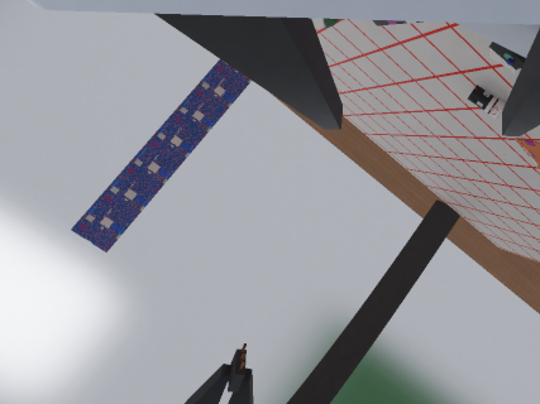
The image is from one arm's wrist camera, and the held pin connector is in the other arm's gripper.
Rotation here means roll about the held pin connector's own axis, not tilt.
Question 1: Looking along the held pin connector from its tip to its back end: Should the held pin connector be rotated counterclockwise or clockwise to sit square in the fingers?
clockwise
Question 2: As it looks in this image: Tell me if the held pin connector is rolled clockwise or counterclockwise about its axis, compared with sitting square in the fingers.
counterclockwise
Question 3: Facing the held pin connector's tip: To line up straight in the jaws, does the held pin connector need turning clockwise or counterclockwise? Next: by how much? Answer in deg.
9° clockwise
